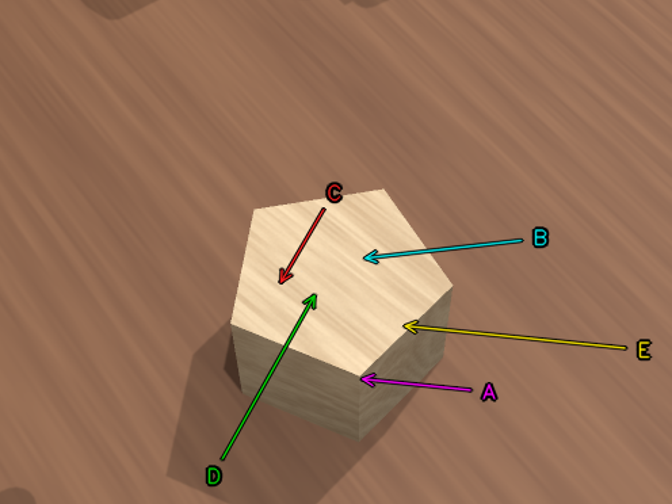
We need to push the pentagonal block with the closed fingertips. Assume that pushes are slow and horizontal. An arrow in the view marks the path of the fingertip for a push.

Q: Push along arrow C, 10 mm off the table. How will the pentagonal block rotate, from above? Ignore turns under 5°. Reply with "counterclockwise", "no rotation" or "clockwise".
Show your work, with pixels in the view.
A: The push goes from (323, 209) to (281, 281).
In the view, it goes mostly down.
The center of mass is at (337, 312). Projected to the push's height, it's at (337, 327).
The push's line passes left of the center of mass.
Pushing down, left of the center of mass, turns it counterclockwise.
Answer: counterclockwise
